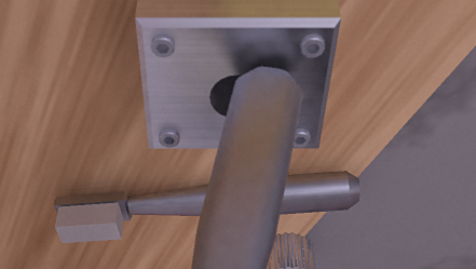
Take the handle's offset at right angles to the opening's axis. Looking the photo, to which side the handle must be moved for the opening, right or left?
Left

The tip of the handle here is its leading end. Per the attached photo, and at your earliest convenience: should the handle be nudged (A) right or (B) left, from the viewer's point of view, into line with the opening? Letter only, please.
B

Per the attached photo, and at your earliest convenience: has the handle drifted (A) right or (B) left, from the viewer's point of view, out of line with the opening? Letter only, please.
A

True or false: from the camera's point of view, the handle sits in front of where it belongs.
True

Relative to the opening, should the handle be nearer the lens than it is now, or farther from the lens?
Farther

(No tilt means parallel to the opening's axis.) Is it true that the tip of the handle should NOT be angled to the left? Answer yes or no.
no

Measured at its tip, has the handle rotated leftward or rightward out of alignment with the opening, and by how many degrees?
Rightward, 14°

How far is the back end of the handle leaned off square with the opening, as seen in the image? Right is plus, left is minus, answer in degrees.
-14°

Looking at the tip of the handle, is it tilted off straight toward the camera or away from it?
Toward

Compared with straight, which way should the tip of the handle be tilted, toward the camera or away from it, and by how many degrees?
Away from the camera, 10°

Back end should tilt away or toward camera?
toward
